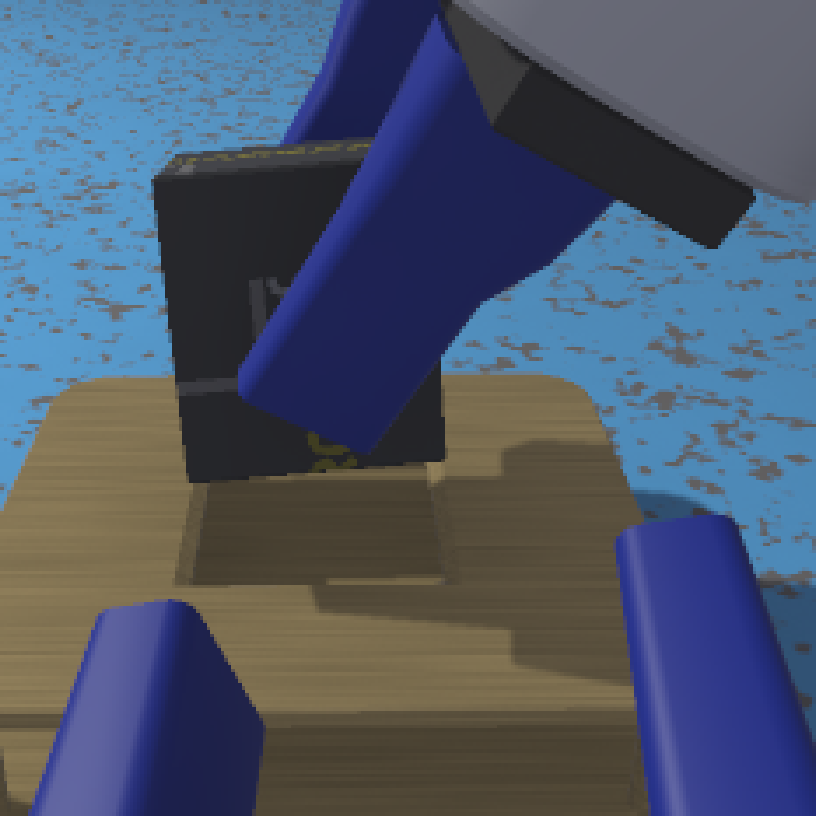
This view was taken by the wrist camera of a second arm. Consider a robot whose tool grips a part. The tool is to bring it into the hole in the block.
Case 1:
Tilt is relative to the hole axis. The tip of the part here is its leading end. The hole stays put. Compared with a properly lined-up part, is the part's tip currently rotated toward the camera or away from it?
The tip is rotated 9.6° toward the camera.
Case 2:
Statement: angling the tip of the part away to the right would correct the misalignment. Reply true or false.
false
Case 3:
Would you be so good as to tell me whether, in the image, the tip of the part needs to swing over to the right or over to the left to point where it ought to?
It needs to swing 4.0° over to the left.
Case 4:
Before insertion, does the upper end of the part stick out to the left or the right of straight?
left
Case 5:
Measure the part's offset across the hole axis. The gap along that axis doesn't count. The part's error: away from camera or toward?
Toward the camera.
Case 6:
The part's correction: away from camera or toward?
Away from the camera.
